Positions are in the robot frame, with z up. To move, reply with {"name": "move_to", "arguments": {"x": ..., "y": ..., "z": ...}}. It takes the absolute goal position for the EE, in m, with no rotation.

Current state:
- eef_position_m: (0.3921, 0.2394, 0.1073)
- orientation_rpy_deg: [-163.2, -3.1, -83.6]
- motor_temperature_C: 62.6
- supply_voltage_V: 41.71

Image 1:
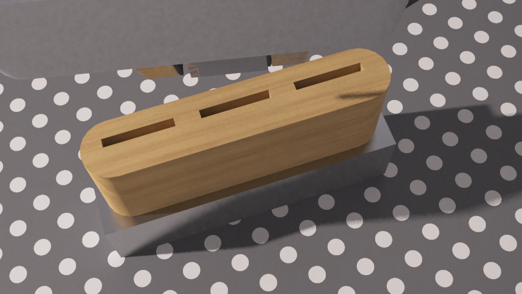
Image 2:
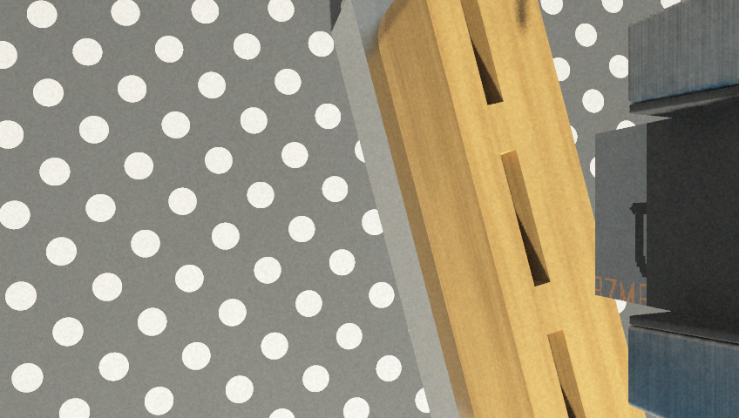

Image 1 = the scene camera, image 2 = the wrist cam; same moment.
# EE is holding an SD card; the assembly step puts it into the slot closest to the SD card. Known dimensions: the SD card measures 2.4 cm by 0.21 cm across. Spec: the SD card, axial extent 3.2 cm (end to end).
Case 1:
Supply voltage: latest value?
41.71 V
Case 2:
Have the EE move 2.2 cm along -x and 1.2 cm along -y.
{"name": "move_to", "arguments": {"x": 0.3701, "y": 0.2274, "z": 0.1073}}
